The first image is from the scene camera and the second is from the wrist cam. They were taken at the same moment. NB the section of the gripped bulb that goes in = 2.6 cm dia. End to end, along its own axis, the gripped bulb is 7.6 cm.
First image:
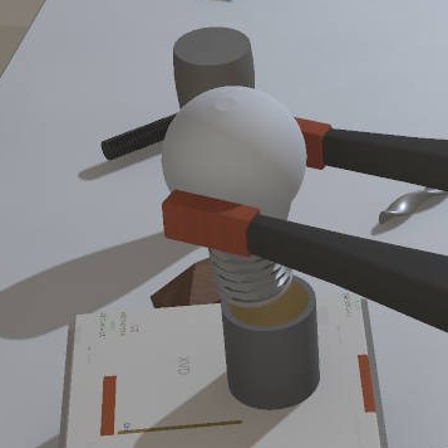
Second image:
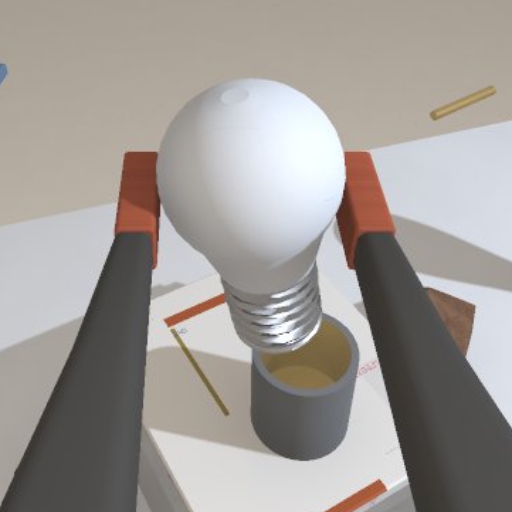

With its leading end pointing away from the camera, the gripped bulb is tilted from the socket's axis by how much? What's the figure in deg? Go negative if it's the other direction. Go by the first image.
+8
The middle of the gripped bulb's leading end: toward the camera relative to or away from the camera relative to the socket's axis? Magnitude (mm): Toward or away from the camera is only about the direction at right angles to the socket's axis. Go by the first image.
8 mm toward
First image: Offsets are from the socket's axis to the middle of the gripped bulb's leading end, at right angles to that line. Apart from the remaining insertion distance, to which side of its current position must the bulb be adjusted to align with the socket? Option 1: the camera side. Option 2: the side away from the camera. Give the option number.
2
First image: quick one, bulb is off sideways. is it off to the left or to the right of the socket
to the left
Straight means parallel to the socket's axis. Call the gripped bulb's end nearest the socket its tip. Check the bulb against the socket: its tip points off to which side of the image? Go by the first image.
Right
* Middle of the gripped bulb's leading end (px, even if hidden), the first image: (254, 280)
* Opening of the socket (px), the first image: (268, 300)
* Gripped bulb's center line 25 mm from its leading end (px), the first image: (245, 225)
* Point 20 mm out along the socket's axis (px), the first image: (265, 252)
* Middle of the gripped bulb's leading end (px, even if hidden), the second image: (277, 318)
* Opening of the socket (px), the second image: (305, 350)
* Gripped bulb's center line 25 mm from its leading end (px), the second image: (265, 257)
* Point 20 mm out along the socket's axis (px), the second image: (309, 305)
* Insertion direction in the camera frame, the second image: [0.04, 0.78, 0.63]
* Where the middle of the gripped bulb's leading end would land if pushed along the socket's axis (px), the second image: (275, 350)
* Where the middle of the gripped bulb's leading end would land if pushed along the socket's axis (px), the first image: (257, 316)
